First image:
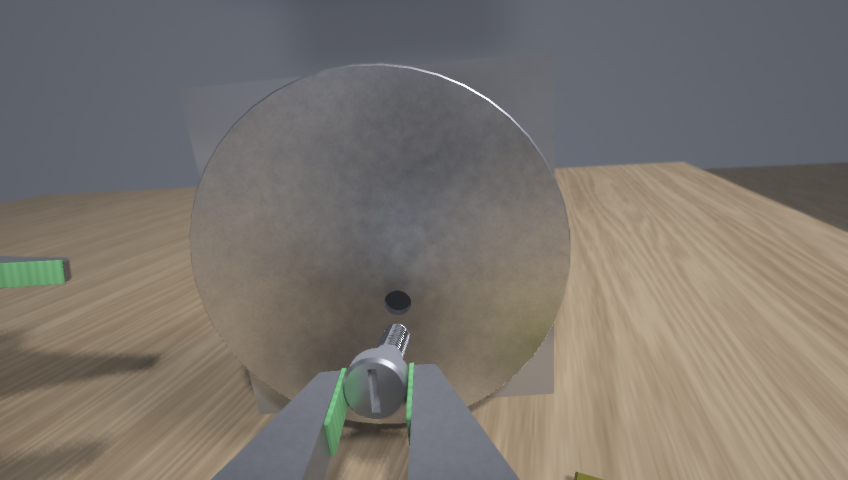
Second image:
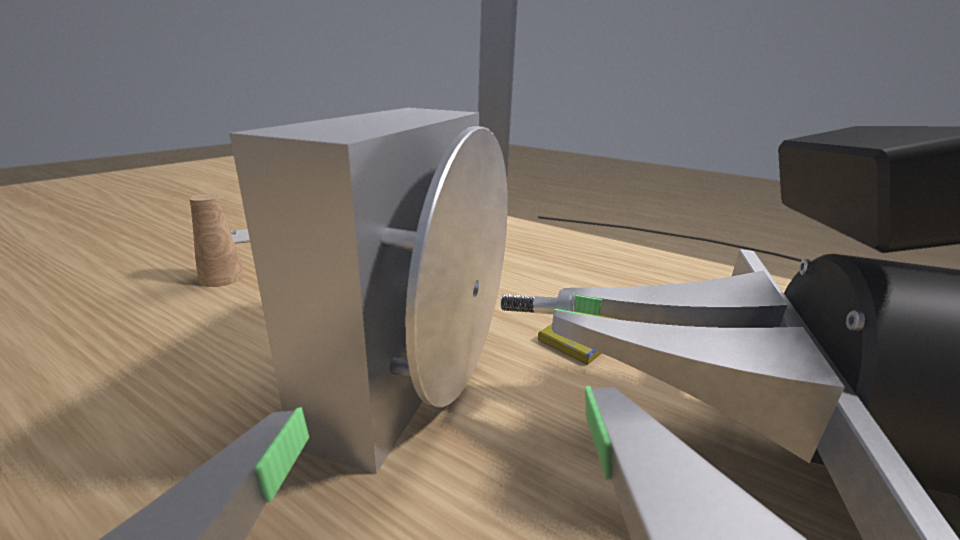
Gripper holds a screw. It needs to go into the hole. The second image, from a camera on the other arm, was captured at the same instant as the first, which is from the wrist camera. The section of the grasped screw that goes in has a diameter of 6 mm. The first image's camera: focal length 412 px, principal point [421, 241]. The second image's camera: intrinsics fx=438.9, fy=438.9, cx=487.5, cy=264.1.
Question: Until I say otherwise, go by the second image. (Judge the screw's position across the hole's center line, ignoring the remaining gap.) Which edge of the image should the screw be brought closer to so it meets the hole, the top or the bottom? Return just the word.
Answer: top
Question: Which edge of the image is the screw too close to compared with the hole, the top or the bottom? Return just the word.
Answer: bottom
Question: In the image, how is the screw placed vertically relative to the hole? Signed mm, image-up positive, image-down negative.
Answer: -3 mm
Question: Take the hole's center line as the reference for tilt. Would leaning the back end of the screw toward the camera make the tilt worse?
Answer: Yes
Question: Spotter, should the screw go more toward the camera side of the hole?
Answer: Yes
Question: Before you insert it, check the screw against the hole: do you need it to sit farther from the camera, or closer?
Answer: Closer
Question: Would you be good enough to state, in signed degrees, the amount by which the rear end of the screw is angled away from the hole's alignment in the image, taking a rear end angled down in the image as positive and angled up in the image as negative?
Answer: -6°
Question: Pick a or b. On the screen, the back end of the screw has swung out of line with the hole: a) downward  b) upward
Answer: b
